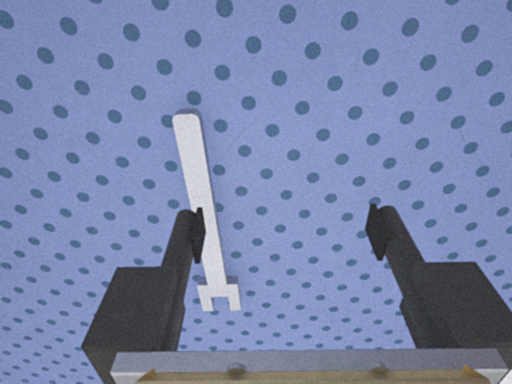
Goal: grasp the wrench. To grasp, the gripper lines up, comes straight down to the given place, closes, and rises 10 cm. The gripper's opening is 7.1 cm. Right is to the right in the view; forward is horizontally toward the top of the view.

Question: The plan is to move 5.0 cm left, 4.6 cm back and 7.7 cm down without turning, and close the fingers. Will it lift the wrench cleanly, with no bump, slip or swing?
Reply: Yes.

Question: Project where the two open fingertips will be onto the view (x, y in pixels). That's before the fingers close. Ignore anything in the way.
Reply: [155, 198] and [254, 197]

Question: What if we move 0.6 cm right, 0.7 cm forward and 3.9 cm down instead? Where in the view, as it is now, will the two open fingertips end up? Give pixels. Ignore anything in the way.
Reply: [225, 160] and [361, 157]

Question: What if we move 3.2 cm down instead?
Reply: [212, 178] and [349, 176]

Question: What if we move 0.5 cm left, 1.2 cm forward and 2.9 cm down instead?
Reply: [199, 161] and [345, 158]

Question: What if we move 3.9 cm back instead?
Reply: [211, 278] and [351, 276]
